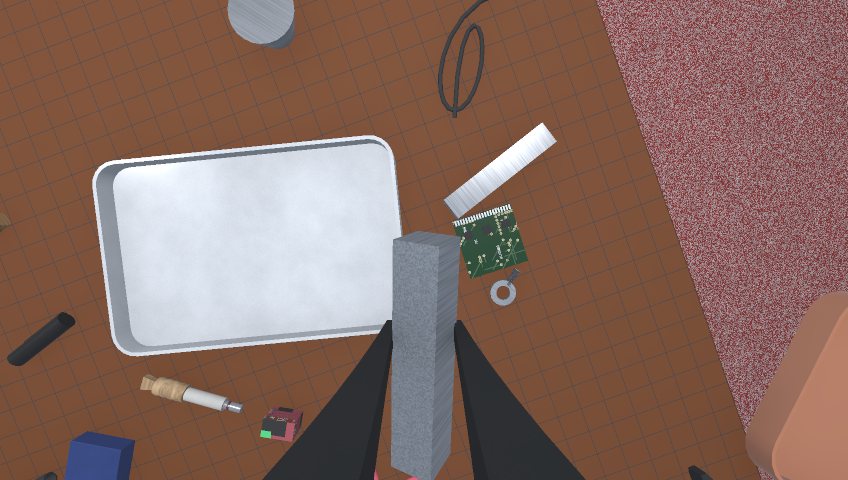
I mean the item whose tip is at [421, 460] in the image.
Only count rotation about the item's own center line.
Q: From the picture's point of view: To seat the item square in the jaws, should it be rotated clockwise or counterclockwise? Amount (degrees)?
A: counterclockwise, 28°
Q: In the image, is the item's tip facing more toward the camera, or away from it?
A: away
